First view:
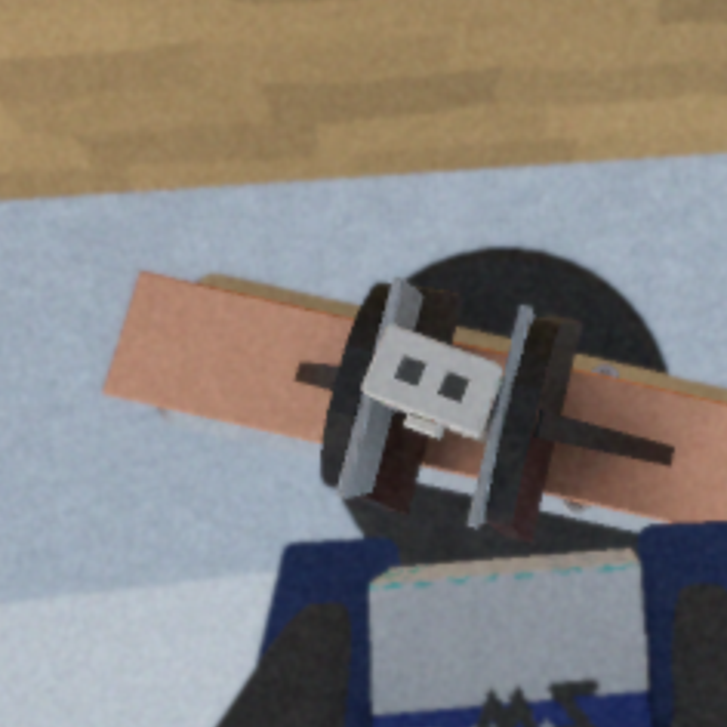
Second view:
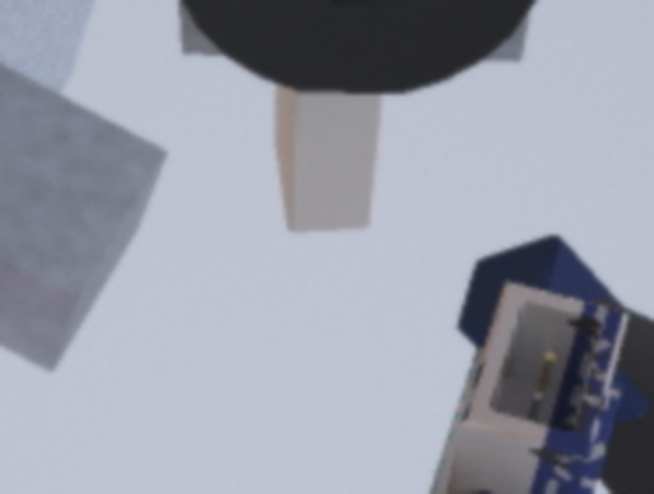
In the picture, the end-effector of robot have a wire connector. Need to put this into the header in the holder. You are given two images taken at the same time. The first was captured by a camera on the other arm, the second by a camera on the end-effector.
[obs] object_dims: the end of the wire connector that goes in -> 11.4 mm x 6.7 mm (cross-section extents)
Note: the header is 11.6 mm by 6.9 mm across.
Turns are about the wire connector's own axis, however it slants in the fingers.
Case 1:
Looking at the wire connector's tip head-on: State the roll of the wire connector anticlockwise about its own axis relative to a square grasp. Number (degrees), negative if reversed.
-7
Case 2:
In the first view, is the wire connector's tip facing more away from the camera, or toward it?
toward
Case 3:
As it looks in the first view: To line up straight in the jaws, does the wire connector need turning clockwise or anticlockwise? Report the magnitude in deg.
anticlockwise, 7 degrees
